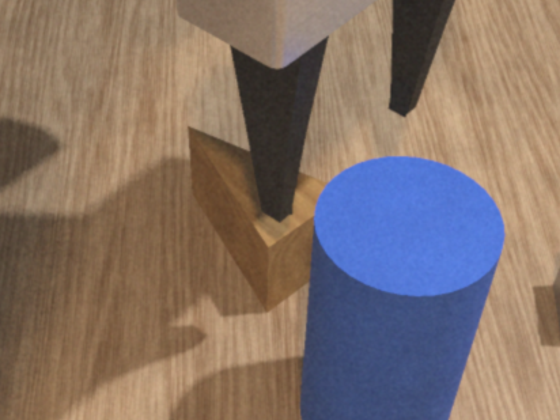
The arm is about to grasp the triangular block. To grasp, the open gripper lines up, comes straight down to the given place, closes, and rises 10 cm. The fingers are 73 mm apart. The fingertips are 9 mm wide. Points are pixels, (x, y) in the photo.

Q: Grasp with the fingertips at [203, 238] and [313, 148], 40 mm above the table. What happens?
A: It's held firmly, and lifts cleanly.
